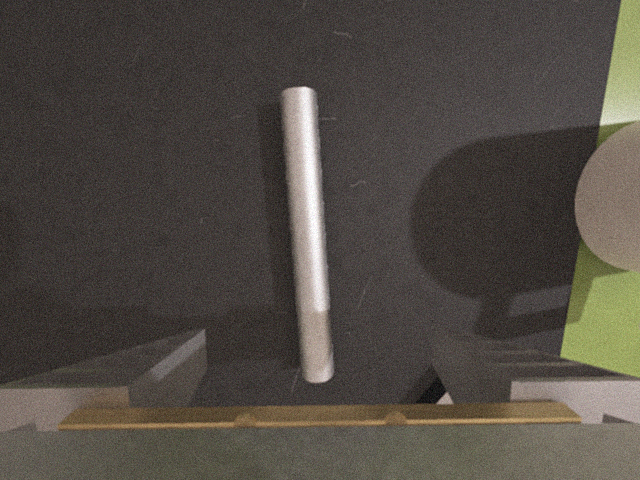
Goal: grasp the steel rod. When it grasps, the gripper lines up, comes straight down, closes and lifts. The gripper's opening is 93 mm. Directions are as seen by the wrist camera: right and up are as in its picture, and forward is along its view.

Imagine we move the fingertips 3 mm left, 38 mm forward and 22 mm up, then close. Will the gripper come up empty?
No.

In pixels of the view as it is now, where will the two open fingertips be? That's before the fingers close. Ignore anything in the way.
[227, 281] and [399, 279]

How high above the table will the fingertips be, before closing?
7 mm

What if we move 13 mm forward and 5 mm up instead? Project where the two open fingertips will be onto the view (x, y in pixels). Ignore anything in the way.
[217, 326] and [421, 323]
